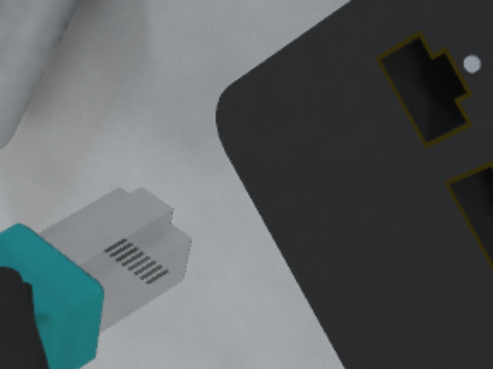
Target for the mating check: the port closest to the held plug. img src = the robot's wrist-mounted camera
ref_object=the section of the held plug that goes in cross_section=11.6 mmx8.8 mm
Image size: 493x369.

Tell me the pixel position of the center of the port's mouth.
(423, 90)
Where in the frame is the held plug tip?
(153, 232)
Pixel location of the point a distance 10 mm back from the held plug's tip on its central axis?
(91, 269)
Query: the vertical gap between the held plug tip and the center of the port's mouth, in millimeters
41.1
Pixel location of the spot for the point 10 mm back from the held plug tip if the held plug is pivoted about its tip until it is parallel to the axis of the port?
(87, 268)
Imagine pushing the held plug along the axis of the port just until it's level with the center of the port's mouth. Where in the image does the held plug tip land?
(388, 103)
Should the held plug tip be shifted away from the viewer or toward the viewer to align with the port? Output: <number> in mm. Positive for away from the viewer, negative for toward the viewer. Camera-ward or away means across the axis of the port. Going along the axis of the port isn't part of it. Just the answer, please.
-5.9
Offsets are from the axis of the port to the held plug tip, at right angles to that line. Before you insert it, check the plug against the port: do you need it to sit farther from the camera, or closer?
Closer
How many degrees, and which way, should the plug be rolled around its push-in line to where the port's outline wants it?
36° clockwise.
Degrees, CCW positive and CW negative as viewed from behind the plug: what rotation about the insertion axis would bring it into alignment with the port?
-36°
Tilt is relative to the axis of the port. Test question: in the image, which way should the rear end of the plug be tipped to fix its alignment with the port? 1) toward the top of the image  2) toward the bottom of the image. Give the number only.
1
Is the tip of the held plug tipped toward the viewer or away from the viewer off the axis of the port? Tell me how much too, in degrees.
3 degrees away
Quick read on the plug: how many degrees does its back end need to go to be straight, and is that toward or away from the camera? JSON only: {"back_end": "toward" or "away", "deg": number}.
{"back_end": "away", "deg": 3}
